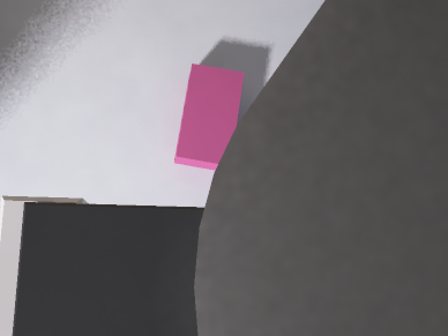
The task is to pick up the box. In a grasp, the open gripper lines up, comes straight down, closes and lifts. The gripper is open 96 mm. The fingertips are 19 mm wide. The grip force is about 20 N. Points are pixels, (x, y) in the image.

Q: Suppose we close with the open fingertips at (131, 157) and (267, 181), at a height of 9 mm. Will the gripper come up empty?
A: No
